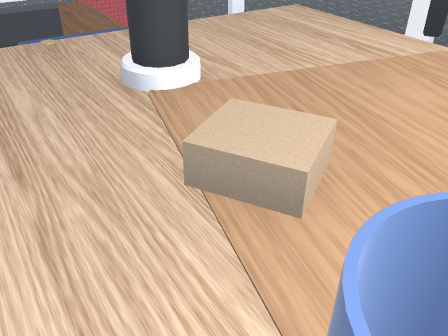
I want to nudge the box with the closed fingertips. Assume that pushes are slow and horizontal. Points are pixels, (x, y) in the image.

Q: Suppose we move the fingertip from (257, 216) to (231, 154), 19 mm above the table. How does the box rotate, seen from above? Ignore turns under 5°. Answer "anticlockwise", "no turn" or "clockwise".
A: clockwise
